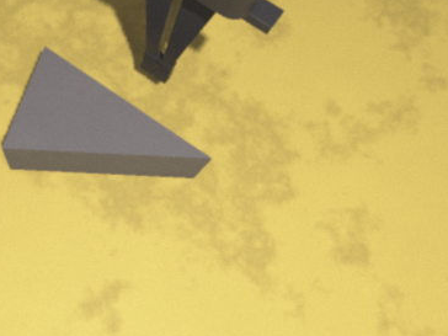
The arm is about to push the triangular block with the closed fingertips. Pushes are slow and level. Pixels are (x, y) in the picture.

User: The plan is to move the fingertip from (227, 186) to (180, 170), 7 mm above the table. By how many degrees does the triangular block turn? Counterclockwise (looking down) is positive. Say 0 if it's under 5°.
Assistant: 0
